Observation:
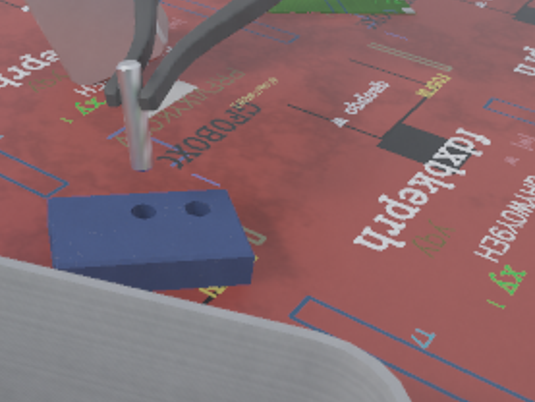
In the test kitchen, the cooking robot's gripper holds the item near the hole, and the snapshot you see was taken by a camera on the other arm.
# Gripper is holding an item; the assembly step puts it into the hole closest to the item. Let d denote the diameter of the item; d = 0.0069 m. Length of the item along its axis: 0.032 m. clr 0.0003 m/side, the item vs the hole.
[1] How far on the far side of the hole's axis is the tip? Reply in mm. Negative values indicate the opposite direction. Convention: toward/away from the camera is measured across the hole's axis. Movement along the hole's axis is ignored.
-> 4
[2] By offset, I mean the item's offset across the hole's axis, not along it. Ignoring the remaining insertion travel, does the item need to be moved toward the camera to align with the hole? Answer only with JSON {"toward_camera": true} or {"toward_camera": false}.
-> {"toward_camera": true}
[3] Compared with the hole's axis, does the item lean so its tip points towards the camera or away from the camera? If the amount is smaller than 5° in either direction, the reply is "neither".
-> Towards
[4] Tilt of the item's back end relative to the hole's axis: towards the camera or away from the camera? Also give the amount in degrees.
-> Away, 8°
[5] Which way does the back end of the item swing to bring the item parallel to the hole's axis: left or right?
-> Right
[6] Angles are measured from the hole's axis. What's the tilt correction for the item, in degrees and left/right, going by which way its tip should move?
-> 11° left
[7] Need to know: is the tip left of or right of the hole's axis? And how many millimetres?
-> Left, 1 mm
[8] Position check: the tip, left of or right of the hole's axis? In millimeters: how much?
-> Left, 1 mm
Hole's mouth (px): [143, 211]
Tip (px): [143, 168]
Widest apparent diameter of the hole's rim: 26 px
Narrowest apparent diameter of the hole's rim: 15 px
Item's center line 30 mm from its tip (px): [128, 68]
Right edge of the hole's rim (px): [156, 212]
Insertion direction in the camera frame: [-0.05, 0.81, 0.58]
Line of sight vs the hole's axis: 55°
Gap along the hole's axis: 12 mm
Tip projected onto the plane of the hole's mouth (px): [141, 203]
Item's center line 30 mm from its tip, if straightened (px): [148, 74]
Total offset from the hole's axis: 4 mm
